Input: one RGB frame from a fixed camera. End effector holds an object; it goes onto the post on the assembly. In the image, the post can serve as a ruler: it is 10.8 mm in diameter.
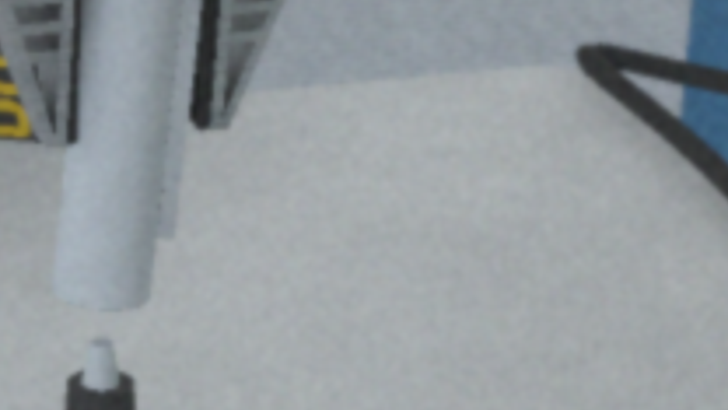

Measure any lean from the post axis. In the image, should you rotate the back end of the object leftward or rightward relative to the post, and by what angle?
Leftward, 5°

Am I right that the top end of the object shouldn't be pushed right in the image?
Yes
